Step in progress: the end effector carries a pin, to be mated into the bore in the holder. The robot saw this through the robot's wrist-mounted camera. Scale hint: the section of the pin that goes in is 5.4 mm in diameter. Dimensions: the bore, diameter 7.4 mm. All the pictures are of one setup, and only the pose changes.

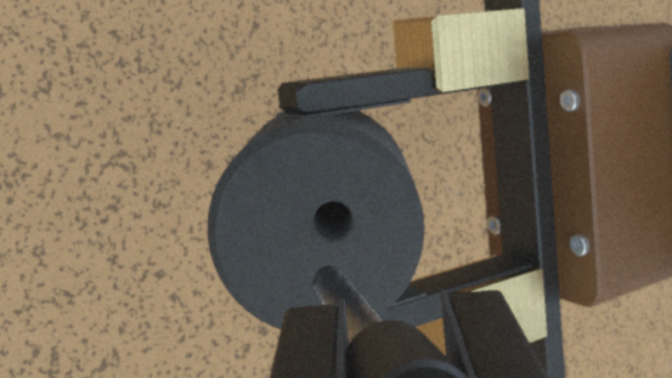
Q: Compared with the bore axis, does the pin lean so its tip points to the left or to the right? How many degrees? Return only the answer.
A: 9° left
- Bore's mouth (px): (332, 221)

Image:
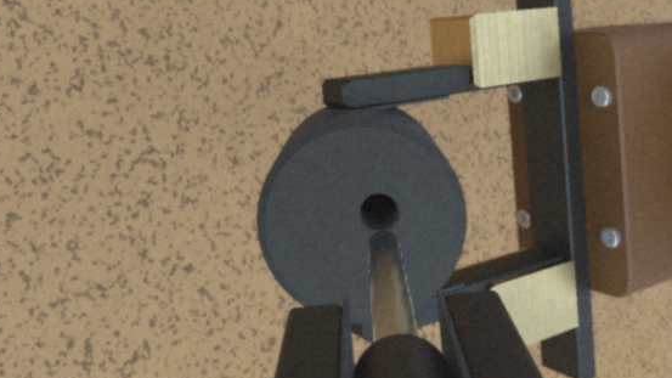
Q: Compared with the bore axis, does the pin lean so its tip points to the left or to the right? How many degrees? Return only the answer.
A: 0°
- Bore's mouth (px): (379, 212)

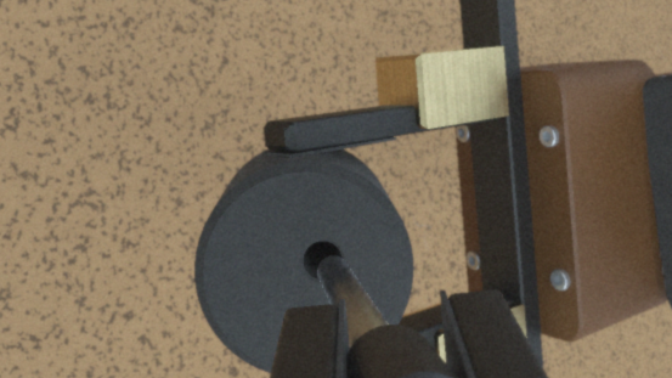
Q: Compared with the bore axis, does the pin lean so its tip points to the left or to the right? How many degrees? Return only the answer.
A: 5° left
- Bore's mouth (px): (322, 260)

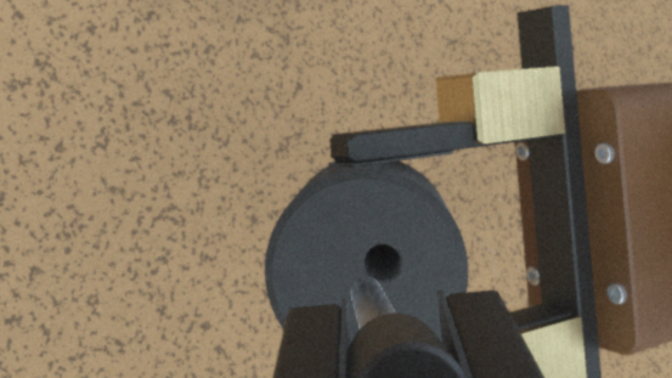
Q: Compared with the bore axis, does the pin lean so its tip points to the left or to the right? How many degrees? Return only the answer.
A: 5° left
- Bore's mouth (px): (382, 262)

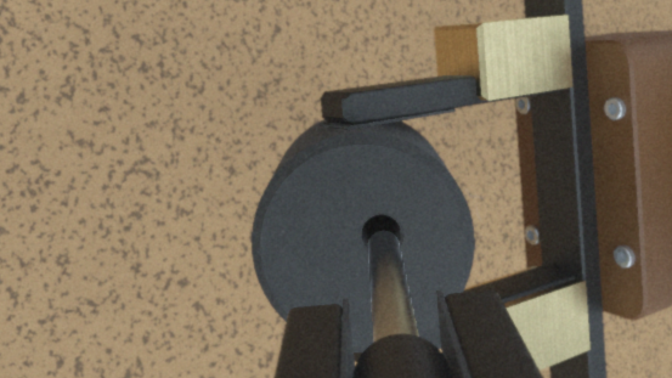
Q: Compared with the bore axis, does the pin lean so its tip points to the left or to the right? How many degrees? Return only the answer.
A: 0°
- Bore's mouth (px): (381, 234)

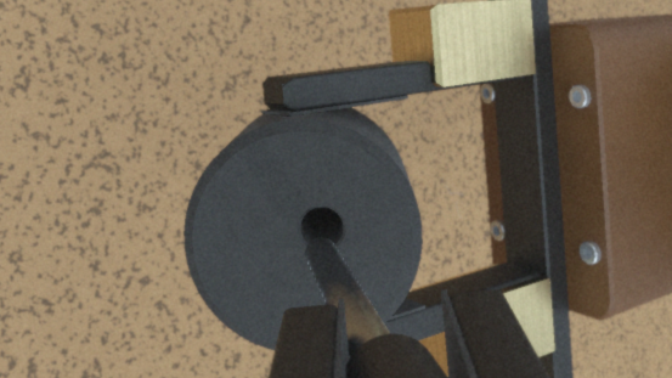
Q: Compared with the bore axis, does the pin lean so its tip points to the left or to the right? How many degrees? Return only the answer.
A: 10° left
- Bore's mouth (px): (321, 228)

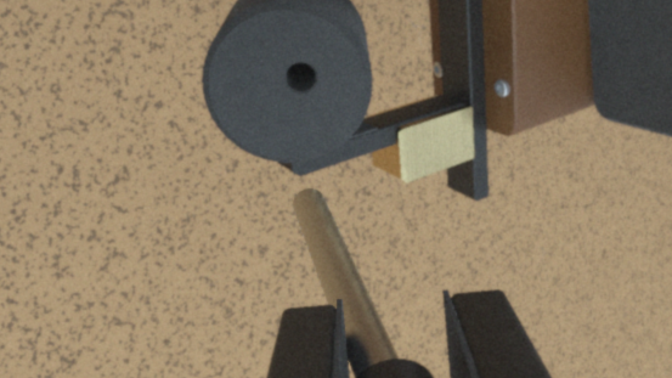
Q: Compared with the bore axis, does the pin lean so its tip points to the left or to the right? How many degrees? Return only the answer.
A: 11° left
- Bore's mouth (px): (300, 77)

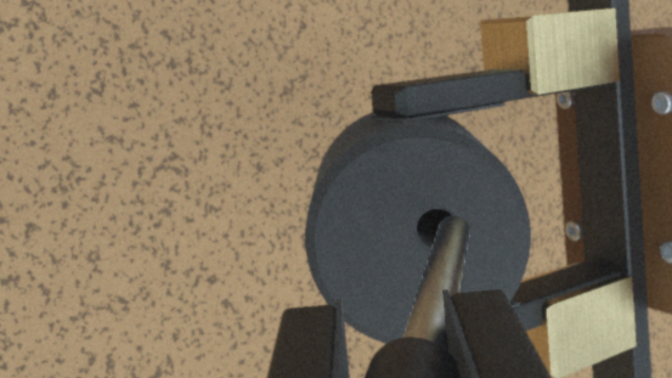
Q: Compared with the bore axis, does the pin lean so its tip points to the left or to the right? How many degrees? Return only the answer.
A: 11° right
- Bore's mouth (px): (437, 229)
